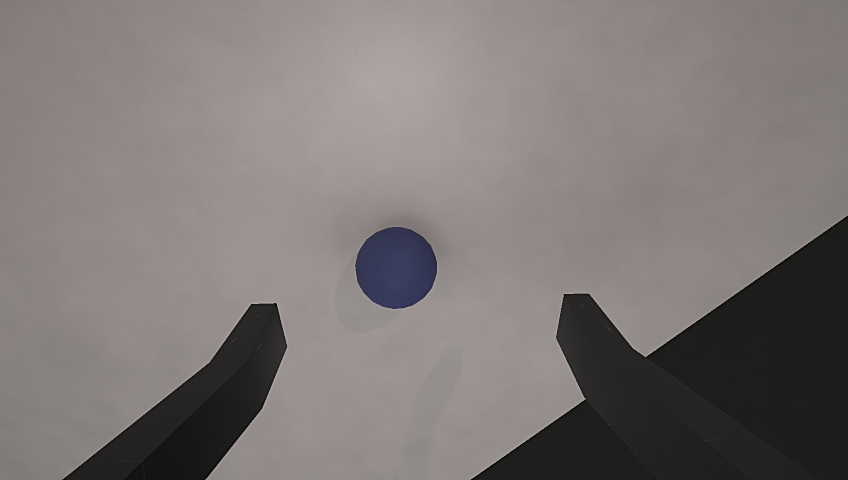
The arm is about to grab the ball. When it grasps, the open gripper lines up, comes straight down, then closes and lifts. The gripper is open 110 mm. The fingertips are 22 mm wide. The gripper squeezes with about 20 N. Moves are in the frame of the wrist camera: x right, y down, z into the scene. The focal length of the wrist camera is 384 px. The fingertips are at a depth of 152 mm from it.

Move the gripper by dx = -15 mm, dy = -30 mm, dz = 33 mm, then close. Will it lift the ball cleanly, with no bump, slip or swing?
Yes

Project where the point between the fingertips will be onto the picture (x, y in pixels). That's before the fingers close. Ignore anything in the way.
(390, 244)

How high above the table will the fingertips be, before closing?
25 mm

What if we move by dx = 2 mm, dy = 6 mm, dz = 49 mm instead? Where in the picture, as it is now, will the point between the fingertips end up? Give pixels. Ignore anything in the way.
(425, 312)

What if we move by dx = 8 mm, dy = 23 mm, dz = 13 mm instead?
(440, 367)

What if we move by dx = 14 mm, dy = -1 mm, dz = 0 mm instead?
(457, 317)

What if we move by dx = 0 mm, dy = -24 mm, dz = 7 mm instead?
(421, 260)
